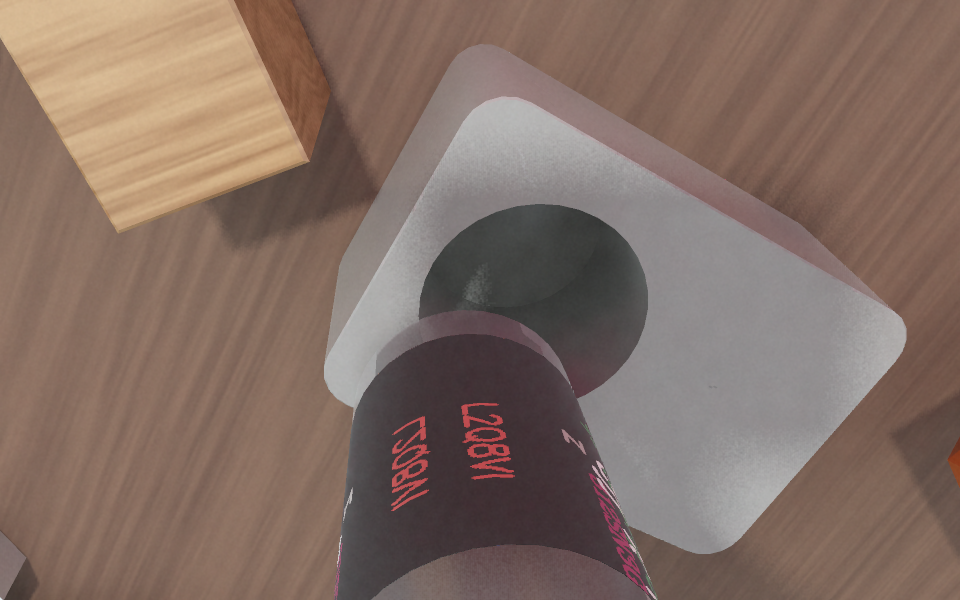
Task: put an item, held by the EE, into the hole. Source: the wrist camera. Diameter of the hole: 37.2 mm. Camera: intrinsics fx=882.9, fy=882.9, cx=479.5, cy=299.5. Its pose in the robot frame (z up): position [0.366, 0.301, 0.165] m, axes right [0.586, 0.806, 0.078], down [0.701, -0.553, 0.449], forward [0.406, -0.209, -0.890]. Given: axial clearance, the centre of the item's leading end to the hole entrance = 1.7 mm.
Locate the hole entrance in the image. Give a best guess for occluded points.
[534, 312]
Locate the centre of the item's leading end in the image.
[463, 405]
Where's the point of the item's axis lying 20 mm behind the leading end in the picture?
[472, 470]
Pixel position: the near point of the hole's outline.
[517, 206]
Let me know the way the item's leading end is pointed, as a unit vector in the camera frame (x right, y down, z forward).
[-0.09, -0.36, 0.93]
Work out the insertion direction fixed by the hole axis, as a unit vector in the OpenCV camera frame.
[-0.08, -0.45, 0.89]
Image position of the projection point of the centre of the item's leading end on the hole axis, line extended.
[535, 317]
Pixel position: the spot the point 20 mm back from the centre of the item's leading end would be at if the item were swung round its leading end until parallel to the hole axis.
[471, 481]
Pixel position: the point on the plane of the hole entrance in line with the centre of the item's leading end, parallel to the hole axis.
[462, 399]
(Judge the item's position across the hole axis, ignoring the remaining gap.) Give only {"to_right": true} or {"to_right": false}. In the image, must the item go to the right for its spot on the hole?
{"to_right": true}
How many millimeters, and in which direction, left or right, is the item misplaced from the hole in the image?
14 mm, left
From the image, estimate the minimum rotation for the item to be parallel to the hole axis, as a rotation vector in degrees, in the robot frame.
[4, 4, 0]
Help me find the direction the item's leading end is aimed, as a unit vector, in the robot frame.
[0.08, -0.06, -0.99]
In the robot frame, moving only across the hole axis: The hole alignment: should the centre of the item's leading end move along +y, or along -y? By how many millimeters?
19 mm +y
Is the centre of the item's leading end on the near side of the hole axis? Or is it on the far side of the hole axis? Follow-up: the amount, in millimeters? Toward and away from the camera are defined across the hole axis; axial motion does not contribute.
14 mm to the far side
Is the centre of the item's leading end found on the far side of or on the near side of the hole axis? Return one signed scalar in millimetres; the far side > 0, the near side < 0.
14
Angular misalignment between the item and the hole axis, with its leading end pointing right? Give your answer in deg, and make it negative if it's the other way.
-1
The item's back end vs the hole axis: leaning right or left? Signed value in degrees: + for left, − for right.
-1
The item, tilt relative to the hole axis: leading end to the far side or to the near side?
far side
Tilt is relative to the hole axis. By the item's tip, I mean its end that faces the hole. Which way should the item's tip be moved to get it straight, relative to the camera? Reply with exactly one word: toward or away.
toward
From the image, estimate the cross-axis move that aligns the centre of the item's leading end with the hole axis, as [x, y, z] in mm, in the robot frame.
[-6.1, 19.0, 0.0]
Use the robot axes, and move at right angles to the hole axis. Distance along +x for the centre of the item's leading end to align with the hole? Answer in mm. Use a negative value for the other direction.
-6
